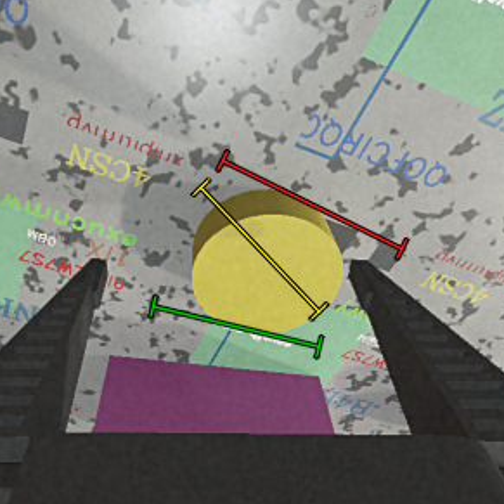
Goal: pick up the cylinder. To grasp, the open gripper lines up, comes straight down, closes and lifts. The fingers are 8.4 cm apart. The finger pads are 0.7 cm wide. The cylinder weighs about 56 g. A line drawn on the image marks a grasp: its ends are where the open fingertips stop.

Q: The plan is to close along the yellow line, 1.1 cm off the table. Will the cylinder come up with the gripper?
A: Yes
